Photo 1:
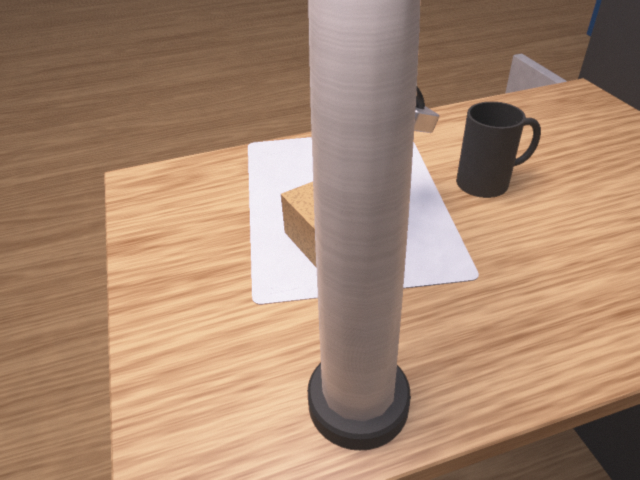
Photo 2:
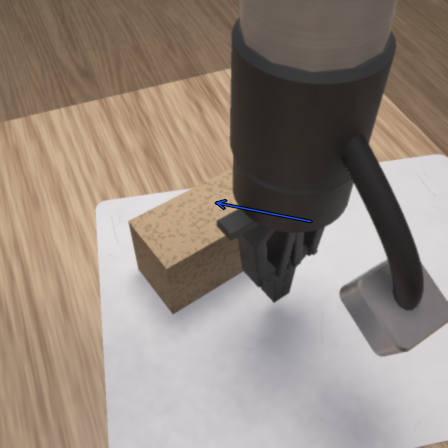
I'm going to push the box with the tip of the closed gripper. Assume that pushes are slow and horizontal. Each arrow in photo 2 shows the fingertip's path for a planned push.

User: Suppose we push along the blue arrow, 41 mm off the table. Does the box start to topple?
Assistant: No.
